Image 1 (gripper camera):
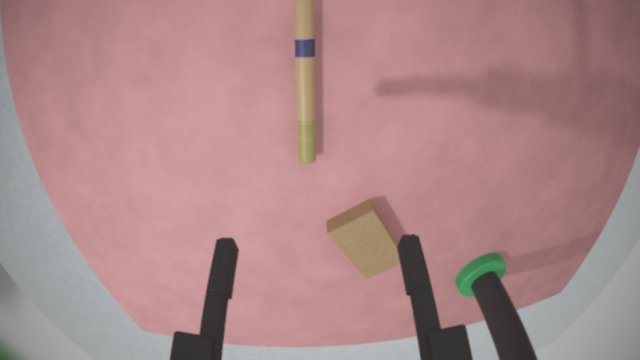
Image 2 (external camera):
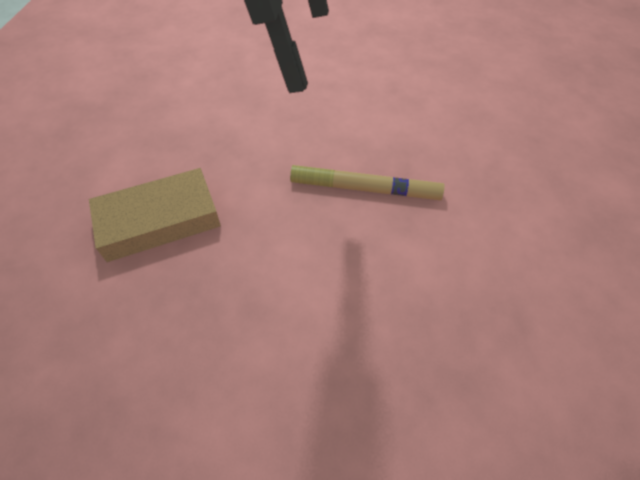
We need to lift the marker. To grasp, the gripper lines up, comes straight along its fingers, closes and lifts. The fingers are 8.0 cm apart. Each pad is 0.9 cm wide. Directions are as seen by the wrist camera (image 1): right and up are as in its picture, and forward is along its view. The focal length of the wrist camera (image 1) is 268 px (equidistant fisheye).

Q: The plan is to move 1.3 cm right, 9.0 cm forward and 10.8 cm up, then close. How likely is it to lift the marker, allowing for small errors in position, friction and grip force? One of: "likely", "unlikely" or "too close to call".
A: likely
